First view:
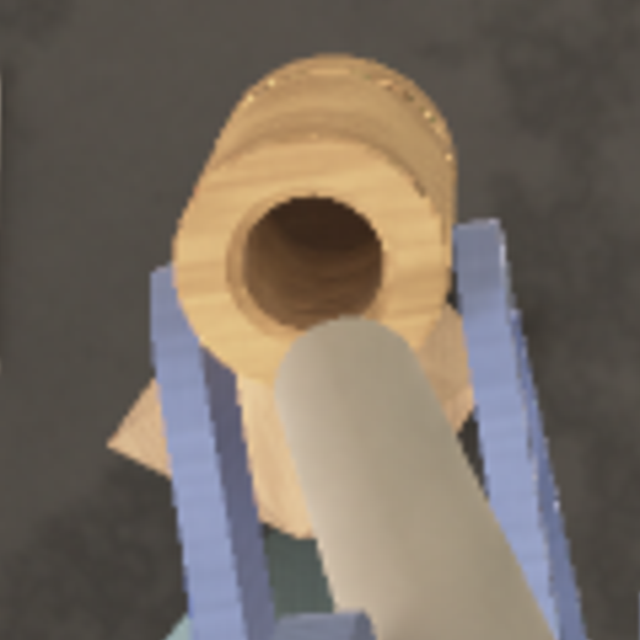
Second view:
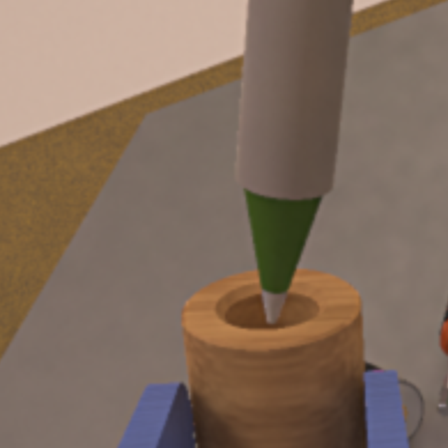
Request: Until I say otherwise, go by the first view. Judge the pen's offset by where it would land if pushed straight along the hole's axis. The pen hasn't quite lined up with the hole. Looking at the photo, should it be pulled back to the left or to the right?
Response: It should be pulled back to the left.
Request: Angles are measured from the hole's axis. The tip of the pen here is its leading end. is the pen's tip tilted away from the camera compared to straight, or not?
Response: yes
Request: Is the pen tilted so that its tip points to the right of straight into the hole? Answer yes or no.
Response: no
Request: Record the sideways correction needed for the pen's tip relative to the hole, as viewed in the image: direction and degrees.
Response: Right, 8°
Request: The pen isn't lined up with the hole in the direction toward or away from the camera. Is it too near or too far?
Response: Too far
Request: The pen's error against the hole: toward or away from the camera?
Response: Away
